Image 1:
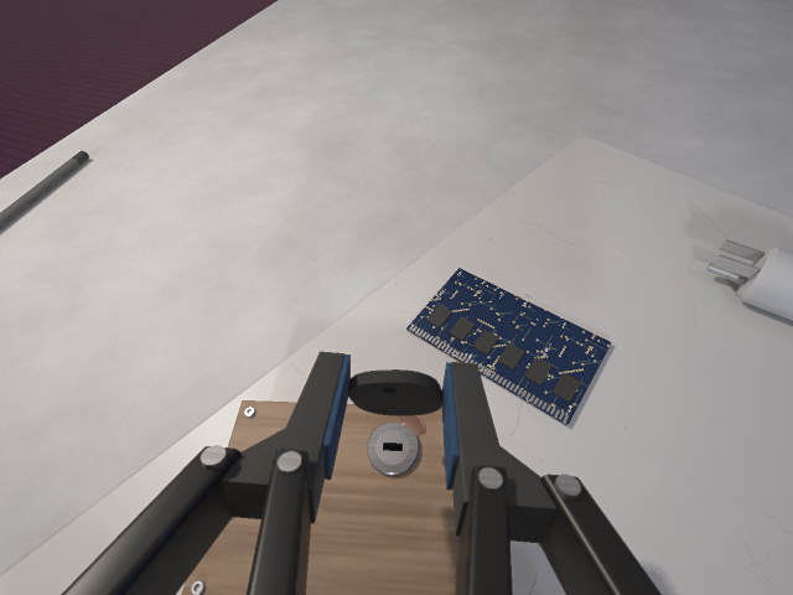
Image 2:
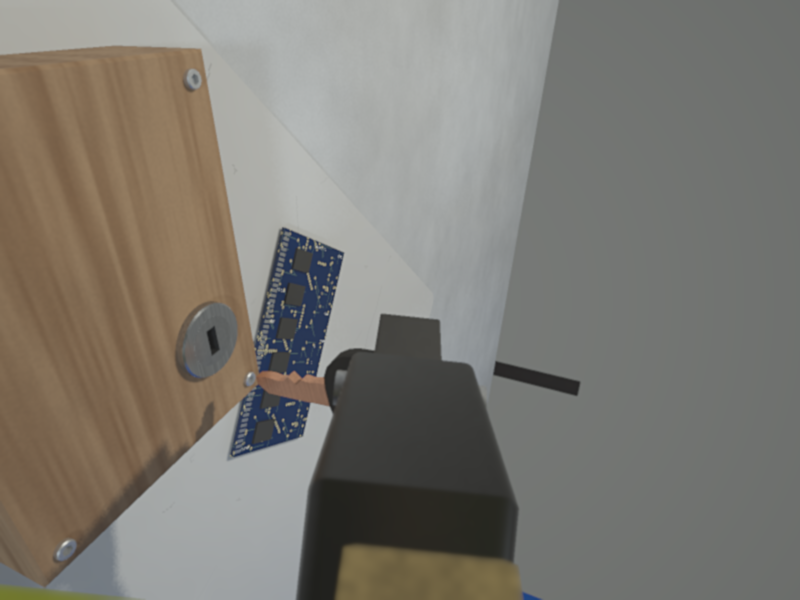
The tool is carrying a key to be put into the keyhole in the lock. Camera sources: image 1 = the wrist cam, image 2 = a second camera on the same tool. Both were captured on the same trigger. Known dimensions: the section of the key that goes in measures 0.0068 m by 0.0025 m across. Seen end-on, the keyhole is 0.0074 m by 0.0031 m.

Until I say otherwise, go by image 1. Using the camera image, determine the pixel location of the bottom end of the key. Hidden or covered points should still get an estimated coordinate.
(418, 431)
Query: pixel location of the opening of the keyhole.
(392, 446)
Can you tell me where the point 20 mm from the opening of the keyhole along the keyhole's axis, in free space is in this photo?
(388, 427)
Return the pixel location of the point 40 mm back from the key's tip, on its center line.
(391, 387)
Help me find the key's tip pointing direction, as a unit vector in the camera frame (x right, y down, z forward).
[0.22, 0.56, 0.80]
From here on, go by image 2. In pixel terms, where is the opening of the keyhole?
(213, 340)
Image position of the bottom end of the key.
(259, 377)
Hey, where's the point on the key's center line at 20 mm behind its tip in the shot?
(323, 390)
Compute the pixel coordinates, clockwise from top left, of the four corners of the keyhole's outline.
(206, 331), (214, 325), (219, 349), (211, 356)
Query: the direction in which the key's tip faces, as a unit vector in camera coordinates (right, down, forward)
[-0.88, -0.09, 0.46]
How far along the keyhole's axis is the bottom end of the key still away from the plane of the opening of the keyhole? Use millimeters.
11.1 mm
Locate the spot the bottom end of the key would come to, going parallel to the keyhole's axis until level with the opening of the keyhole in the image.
(225, 367)
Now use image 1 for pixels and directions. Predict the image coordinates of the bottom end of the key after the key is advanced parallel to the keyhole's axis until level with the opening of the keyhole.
(418, 442)
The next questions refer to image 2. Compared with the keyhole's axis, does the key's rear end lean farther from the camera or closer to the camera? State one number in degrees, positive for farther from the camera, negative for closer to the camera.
-9
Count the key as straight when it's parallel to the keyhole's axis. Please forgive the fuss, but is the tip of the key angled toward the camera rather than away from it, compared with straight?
No
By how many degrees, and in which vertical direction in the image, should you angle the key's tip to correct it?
4° up
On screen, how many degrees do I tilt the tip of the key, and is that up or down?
4°, up
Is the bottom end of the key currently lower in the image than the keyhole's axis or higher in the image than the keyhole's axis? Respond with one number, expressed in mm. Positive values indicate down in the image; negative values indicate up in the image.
5.5
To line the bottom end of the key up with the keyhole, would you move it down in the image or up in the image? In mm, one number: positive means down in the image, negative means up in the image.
-5.5
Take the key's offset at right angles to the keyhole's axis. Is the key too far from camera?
Yes
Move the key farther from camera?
No
